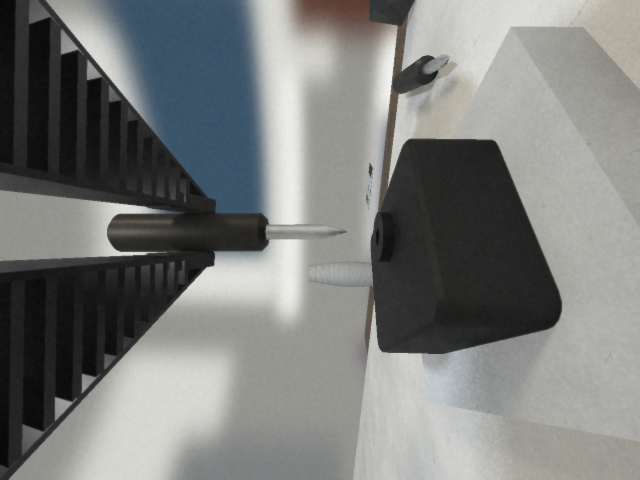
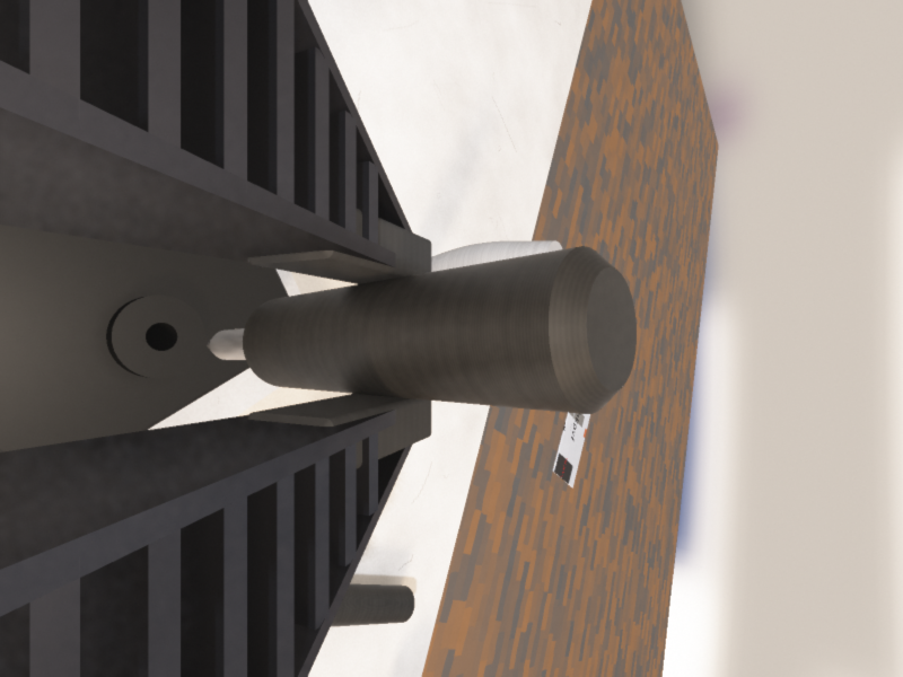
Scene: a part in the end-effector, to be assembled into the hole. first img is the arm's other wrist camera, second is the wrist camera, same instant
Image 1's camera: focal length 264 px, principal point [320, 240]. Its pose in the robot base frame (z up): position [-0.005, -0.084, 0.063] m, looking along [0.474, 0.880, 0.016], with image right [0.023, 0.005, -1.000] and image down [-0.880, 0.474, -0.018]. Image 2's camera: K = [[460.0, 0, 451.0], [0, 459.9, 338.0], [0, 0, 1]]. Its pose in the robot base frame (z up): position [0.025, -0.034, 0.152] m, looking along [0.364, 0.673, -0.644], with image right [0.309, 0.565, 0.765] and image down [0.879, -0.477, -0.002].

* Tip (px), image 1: [346, 231]
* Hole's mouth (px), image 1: [377, 236]
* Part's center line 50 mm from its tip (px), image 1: [209, 232]
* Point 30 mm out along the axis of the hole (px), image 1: [291, 235]
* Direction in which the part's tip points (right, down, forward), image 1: [1.00, -0.01, 0.01]
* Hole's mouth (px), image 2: [161, 336]
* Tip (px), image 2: [208, 345]
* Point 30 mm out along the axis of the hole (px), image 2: [226, 335]
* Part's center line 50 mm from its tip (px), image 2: [361, 339]
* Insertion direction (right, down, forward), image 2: [-0.76, 0.00, 0.64]
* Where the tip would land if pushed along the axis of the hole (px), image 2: [188, 345]
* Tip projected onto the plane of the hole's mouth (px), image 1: [374, 232]
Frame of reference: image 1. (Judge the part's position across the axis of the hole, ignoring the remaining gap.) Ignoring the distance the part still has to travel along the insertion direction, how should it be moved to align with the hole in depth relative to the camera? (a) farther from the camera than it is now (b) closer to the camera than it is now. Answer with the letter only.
b
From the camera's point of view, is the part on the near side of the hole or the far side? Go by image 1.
The far side.
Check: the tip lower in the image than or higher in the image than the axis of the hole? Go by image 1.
Higher
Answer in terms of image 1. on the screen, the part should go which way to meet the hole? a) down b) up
a
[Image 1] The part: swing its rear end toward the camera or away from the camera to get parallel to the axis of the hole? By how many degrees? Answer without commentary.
Away, 2°
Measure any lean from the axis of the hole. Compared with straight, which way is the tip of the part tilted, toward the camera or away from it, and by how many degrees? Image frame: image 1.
Away from the camera, 2°
